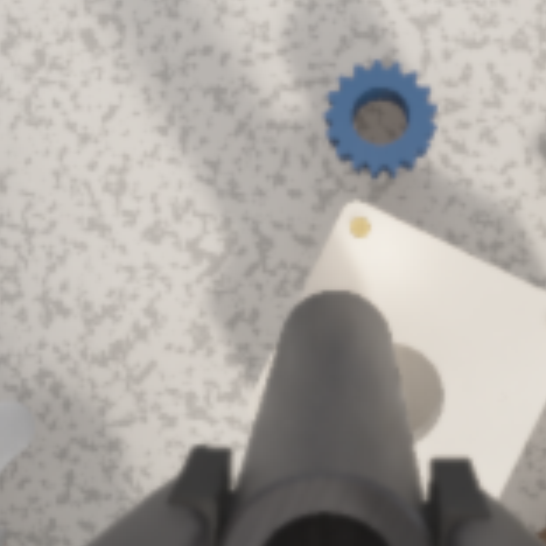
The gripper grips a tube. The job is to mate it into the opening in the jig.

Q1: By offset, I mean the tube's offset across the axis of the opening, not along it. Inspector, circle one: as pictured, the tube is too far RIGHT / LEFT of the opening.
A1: Left
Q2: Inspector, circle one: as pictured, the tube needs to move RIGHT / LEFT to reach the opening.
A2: Right
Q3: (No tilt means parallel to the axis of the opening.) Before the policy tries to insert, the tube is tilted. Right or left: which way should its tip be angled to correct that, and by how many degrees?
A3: Right, 2 degrees
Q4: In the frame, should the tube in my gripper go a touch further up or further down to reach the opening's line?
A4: down
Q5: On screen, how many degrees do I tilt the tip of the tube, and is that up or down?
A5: 7°, down
